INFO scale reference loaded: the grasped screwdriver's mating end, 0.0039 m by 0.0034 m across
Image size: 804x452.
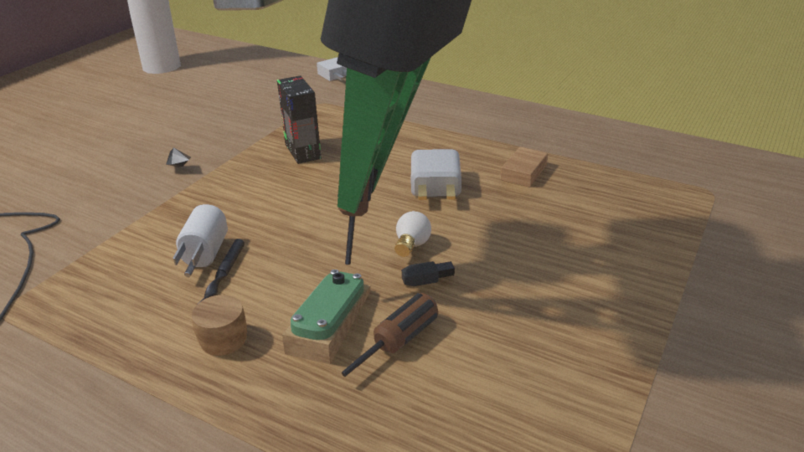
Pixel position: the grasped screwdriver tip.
[347, 264]

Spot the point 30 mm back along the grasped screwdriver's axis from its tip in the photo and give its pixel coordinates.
[352, 218]

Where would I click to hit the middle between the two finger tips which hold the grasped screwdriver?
[356, 198]

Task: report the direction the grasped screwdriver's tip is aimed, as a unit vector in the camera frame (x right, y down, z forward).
[-0.11, 0.98, 0.18]

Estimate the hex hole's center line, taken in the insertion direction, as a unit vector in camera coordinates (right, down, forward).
[-0.02, 0.90, 0.44]

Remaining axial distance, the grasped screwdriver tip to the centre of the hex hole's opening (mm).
8.5 mm

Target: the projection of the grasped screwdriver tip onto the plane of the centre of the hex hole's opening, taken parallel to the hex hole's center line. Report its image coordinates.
[347, 275]

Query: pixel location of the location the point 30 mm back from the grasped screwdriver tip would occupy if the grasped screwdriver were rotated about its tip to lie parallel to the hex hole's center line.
[347, 222]

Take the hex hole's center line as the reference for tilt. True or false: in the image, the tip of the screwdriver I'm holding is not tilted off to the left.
False

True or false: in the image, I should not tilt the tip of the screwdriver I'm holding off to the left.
True

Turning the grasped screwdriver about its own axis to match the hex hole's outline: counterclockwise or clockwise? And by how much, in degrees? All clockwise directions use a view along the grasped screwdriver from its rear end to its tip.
Hard to tell from this view: probably between 14° clockwise and 62° counterclockwise. I'd look again from closer, or from another side.

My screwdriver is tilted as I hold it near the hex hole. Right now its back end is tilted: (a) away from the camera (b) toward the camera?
a

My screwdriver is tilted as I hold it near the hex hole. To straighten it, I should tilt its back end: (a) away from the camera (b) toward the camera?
b

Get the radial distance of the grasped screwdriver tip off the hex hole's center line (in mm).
6.0 mm
